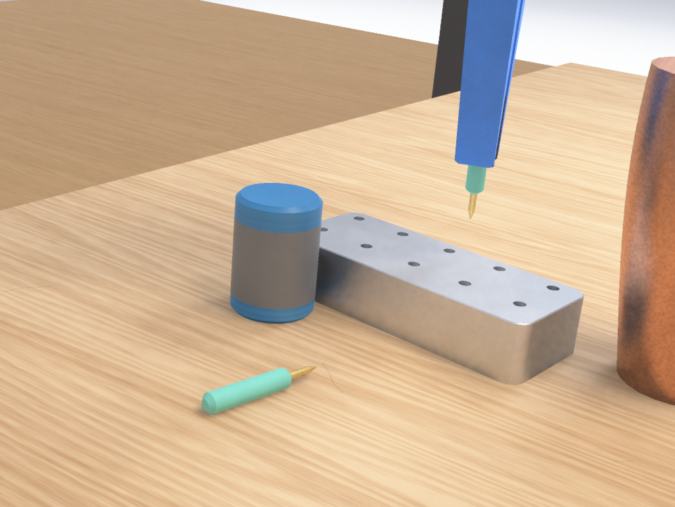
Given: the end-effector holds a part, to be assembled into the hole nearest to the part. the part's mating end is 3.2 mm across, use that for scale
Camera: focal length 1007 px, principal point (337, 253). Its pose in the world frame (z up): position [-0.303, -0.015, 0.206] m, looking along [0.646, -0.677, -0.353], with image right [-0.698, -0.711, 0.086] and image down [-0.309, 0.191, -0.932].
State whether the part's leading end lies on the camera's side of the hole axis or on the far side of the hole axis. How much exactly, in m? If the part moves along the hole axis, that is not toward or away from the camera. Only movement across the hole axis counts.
Camera's side, 0.0022 m

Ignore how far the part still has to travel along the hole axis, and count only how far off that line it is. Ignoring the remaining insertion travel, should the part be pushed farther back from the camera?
Yes.

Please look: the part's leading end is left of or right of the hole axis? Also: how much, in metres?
Right, 0.0076 m

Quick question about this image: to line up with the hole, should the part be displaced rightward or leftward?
It should be displaced leftward.

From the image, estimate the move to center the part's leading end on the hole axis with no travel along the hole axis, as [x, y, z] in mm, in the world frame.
[7.5, 2.8, 0.0]

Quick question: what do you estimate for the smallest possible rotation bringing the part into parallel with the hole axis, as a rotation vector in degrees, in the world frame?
[11, 8, 0]

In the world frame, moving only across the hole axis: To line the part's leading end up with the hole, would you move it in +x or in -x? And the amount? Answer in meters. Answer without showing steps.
+x, 0.0075 m

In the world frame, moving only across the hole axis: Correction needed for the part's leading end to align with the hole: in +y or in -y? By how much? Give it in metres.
+y, 0.0028 m

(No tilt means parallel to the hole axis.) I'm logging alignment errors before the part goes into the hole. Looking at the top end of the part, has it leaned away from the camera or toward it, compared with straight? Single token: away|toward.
toward

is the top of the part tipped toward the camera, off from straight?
yes

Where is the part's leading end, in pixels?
(470, 218)

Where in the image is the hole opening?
(449, 250)

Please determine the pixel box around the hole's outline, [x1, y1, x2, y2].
[443, 248, 455, 253]

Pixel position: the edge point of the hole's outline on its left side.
(443, 250)

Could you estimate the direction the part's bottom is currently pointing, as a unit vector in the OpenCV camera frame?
[-0.04, 0.82, 0.57]

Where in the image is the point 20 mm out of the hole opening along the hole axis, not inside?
(454, 210)

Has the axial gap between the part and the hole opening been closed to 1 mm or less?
No

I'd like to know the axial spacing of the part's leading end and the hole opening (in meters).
0.0177 m

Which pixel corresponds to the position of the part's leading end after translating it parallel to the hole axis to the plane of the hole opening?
(465, 254)

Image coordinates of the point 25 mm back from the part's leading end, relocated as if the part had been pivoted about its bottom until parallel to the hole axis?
(477, 166)

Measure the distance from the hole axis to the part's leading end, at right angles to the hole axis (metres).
0.0080 m
